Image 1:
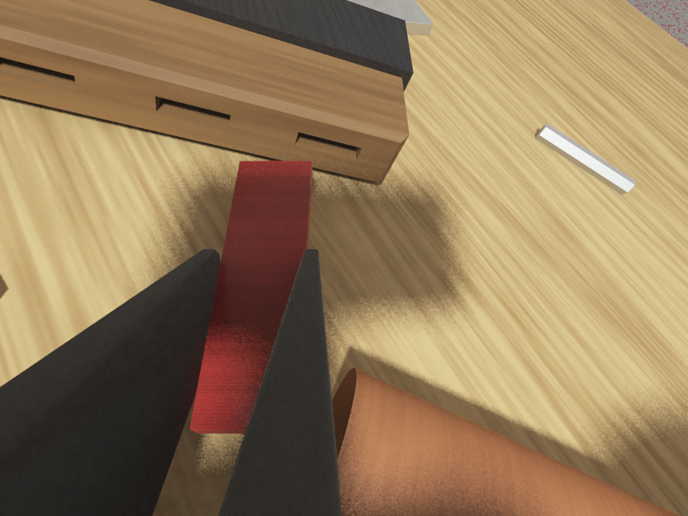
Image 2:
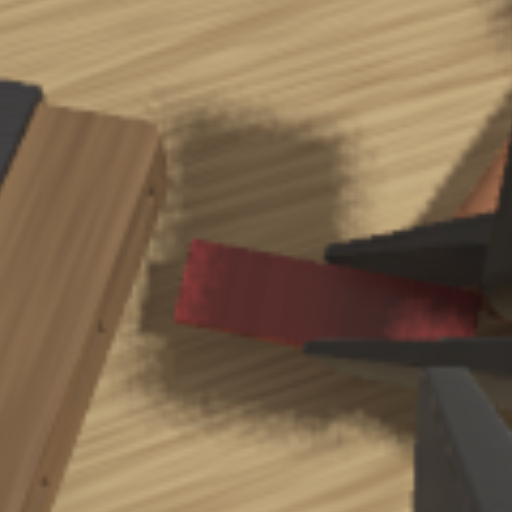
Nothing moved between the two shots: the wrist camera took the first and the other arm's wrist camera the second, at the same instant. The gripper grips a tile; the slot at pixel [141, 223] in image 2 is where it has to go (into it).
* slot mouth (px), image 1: (328, 146)
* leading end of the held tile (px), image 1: (276, 166)
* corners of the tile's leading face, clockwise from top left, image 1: (239, 160), (311, 160), (312, 171), (243, 171)
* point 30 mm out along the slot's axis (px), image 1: (325, 240)
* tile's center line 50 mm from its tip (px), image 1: (250, 388)
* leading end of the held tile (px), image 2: (183, 280)
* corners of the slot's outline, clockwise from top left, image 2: (152, 184), (154, 197), (130, 263), (127, 250)
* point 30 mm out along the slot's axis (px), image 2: (287, 249)
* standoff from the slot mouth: 12.7 mm
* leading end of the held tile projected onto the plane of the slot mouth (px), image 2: (121, 269)
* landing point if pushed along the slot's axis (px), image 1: (281, 129)
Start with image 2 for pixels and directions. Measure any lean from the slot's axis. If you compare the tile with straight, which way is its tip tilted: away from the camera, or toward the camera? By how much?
Toward the camera, 2 degrees
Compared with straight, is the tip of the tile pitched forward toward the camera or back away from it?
The tip is pitched forward toward the camera.
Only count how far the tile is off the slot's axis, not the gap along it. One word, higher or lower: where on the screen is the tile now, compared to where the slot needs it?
lower
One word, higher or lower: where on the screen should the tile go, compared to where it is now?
higher
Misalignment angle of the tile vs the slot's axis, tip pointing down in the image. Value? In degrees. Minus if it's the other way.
-1
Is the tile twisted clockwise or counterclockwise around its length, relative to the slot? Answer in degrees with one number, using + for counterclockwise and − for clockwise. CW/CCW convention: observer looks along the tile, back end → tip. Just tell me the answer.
18
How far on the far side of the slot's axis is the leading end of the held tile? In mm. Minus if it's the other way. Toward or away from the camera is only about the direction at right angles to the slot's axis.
-8.3
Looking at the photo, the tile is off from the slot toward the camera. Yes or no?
Yes
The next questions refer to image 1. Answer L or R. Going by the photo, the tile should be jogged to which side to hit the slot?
R
